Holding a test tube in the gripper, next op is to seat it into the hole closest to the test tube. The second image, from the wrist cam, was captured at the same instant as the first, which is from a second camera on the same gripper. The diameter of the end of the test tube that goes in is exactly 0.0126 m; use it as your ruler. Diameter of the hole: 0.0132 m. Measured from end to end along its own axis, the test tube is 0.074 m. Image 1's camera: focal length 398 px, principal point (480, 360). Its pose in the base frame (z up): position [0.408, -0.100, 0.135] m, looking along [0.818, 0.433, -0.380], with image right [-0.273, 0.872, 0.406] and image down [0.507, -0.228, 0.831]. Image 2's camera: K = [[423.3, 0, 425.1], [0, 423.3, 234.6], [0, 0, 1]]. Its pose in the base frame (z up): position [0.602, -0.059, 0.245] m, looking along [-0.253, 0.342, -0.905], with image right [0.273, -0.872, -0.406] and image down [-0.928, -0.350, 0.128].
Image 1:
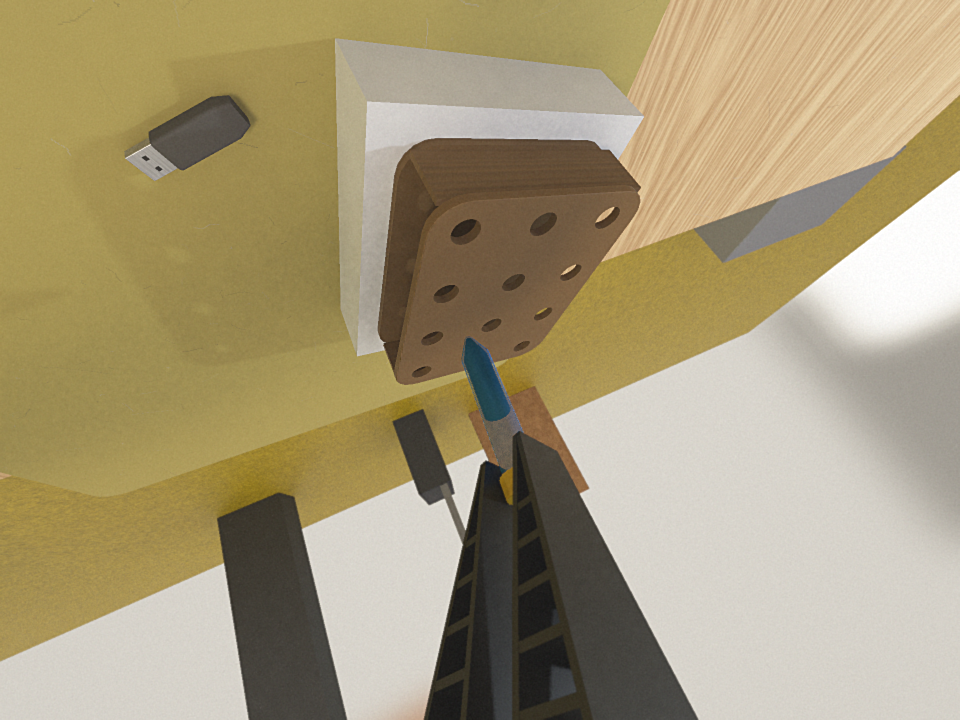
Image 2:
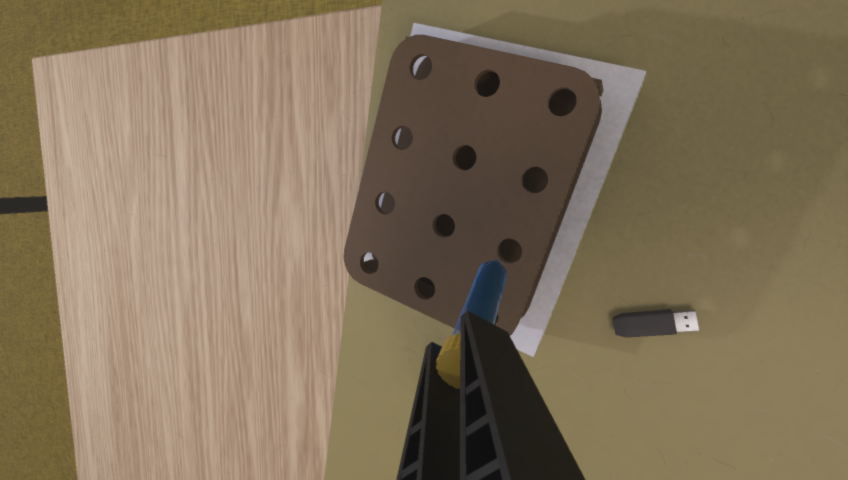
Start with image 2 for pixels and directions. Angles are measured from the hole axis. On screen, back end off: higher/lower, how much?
Lower, 15°

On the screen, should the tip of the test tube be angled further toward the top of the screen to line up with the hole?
No

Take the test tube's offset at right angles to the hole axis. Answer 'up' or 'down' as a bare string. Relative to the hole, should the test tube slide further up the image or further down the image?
up

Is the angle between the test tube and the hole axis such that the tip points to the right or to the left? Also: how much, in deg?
6° left

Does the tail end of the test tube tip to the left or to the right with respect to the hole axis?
right
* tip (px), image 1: (468, 338)
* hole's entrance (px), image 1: (446, 294)
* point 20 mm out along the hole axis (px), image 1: (462, 328)
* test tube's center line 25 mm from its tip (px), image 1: (484, 381)
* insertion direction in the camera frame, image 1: [-0.41, -0.83, 0.38]
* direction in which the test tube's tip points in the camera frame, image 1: [-0.29, -0.73, 0.62]
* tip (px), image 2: (496, 262)
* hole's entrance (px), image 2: (509, 251)
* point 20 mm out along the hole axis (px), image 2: (499, 258)
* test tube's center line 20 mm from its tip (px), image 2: (489, 283)
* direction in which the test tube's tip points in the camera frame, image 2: [0.29, -0.39, 0.88]
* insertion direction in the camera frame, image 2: [0.41, -0.13, 0.91]
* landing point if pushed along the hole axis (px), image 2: (509, 253)
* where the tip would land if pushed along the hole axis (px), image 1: (446, 293)

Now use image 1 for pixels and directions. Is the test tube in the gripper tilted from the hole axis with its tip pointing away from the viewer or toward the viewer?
away

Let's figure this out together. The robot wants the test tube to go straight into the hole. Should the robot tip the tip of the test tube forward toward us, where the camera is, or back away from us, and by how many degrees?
Forward toward us, 16 degrees.

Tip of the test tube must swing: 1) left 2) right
1
